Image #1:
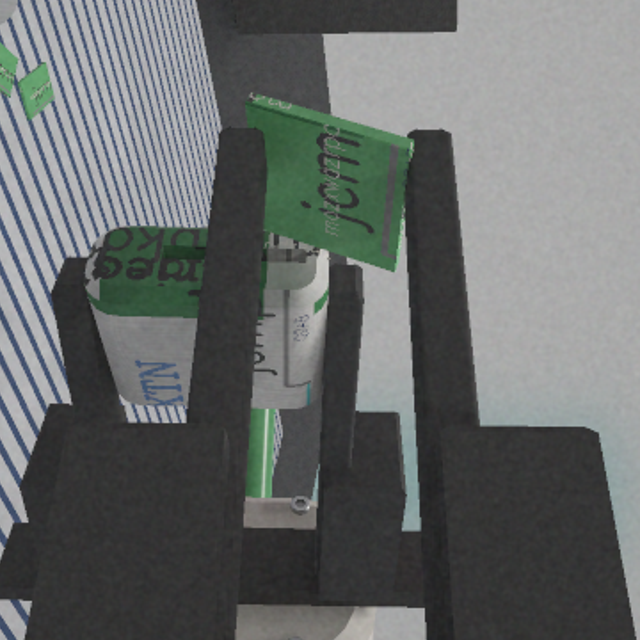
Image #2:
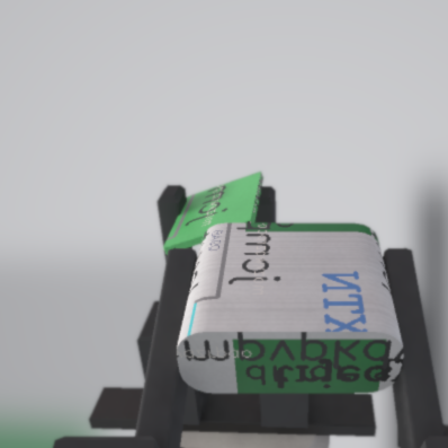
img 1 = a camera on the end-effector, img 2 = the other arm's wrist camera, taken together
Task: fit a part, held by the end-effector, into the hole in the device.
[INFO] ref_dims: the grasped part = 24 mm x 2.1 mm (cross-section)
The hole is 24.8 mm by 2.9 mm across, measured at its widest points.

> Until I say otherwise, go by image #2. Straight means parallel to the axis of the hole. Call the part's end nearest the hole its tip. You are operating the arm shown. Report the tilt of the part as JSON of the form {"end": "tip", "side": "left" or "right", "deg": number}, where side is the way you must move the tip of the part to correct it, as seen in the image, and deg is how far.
{"end": "tip", "side": "right", "deg": 3}
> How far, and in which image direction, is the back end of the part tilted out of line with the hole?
3° to the right
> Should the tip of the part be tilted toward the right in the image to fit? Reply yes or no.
yes
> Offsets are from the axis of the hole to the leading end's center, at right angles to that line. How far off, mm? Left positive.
16 mm
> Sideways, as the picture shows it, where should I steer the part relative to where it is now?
Further right
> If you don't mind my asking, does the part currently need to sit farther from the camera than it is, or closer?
closer
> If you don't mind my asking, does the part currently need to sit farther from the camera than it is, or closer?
closer
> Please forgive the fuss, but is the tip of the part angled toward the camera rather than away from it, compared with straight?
Yes
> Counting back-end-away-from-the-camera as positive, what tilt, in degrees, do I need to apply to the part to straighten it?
-5 degrees
